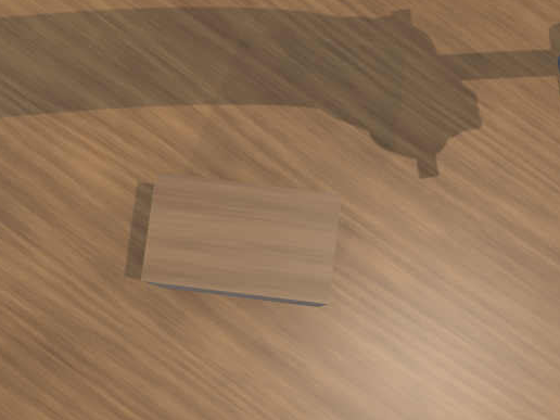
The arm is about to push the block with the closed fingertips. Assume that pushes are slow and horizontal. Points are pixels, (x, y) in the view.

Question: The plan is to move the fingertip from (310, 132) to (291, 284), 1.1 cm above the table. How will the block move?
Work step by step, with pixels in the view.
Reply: In the view, it goes mostly down.
The center of mass is at (243, 245). Projected to the push's height, it's at (244, 250).
The push's line passes right of the center of mass.
Pushing down, right of the center of mass, turns it clockwise.
Answer: It slides, and turns clockwise by about 60° (seen from above).
